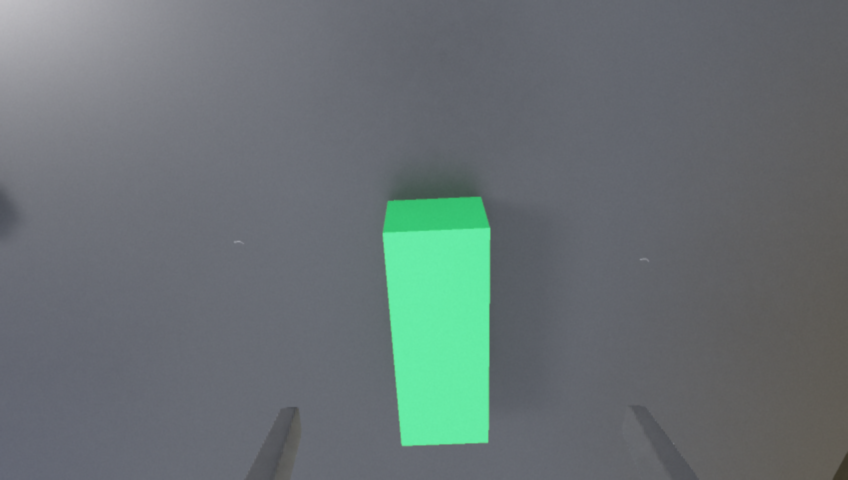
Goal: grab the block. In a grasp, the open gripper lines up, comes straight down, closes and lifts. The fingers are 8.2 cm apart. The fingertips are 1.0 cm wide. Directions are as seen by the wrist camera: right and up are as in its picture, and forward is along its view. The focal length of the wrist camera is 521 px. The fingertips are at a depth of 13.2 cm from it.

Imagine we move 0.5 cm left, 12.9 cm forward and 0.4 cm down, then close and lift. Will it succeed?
Yes.

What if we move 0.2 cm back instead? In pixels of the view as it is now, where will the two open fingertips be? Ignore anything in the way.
(298, 422) and (627, 420)

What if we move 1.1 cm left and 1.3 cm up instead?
(257, 367) and (581, 366)

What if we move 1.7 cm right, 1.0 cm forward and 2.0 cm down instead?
(372, 479) and (674, 477)

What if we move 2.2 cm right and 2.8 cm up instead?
(386, 306) and (710, 305)

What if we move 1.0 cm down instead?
(300, 460) and (624, 458)
